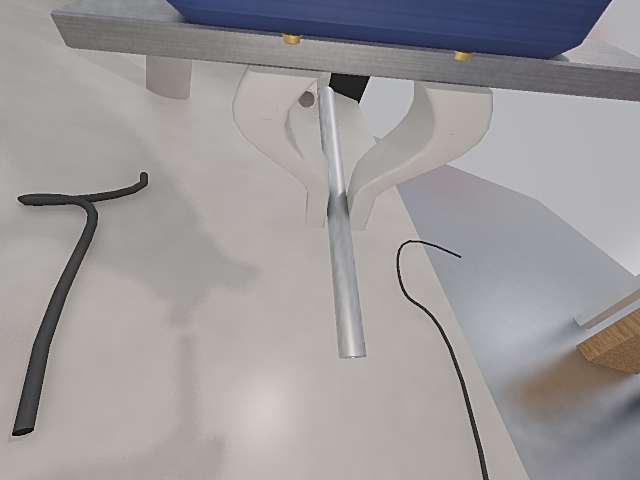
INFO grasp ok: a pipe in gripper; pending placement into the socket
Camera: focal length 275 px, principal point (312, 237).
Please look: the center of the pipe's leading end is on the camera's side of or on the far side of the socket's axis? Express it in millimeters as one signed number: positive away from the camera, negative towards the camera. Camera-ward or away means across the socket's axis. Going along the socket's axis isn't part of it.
-4.5
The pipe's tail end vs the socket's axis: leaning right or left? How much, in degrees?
right, 2°
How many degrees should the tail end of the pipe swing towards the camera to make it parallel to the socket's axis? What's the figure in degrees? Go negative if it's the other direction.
8
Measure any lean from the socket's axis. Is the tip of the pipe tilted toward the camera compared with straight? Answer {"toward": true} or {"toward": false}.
{"toward": true}
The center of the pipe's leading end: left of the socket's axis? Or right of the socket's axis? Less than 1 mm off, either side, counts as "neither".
right
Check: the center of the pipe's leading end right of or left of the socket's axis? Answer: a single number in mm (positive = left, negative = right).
-9.2
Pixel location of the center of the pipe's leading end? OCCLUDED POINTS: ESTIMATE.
(325, 94)
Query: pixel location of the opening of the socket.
(306, 99)
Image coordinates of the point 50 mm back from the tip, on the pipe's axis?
(334, 179)
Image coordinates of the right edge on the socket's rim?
(314, 99)
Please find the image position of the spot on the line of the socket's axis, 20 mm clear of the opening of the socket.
(306, 123)
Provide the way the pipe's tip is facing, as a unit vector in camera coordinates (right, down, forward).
[-0.05, -0.89, 0.45]
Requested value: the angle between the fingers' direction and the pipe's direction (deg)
103°
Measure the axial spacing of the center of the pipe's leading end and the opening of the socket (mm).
4.3 mm
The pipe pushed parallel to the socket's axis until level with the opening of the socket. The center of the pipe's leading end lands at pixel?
(325, 89)
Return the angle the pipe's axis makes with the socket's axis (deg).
9°
